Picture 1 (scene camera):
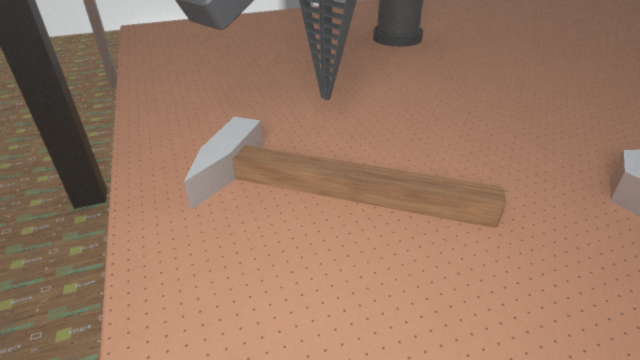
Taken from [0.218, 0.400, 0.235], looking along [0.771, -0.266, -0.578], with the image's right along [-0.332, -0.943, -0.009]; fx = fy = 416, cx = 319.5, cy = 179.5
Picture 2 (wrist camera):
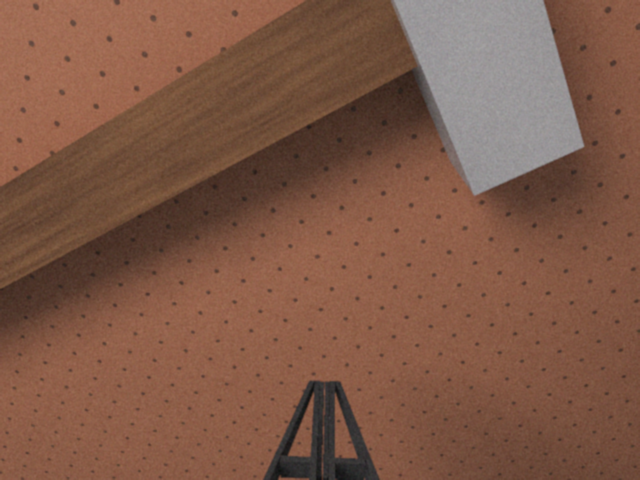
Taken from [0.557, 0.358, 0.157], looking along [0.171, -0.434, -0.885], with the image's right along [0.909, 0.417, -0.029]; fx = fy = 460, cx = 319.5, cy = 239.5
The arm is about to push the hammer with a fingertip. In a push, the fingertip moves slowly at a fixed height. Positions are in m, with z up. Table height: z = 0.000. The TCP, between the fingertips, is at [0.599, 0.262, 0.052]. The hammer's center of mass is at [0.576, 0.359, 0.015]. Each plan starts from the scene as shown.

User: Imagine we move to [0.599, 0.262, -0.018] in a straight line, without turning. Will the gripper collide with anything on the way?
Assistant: Yes.

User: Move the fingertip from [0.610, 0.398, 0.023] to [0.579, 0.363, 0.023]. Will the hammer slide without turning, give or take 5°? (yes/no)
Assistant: yes

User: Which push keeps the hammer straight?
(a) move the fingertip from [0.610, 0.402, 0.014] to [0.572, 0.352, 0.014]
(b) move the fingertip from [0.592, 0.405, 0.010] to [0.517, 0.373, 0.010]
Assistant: (a)
